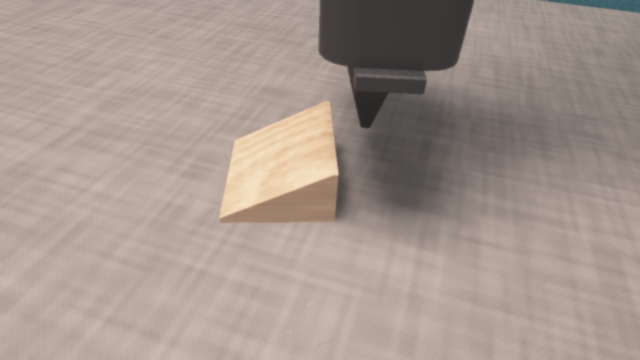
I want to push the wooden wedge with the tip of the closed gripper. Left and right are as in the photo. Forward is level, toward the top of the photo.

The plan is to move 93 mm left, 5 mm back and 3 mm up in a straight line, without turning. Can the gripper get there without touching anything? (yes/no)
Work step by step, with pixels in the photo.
Path of the gripper's tip: (364, 122) to (189, 117)
Height above the table: 17 mm to 20 mm
After 13 mm, a finger hits the wooden wedge at (330, 109).
Answer: no
